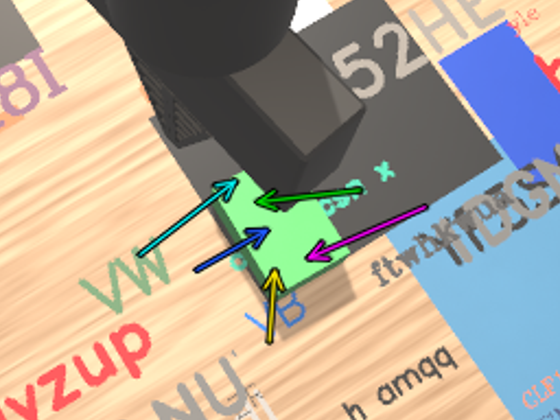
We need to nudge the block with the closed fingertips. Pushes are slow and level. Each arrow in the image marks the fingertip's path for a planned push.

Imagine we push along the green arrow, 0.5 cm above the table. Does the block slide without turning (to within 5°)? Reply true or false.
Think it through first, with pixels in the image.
The push goes from [360, 190] to [258, 202].
In the image, it goes mostly left.
The center of mass is at [278, 225].
The push's line passes above the center of mass.
Pushing left, above the center of mass, turns it counterclockwise.
Answer: false
